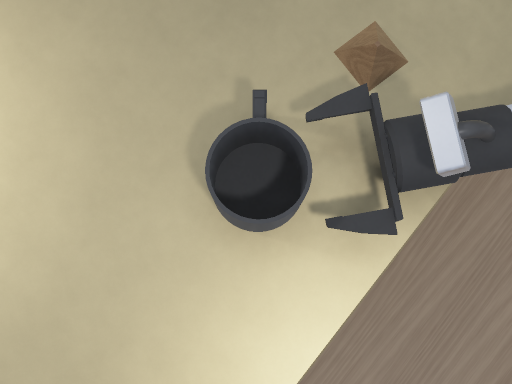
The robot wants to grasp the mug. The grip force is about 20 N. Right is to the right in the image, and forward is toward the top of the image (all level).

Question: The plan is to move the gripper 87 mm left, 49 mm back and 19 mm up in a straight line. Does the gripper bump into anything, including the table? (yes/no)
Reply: yes
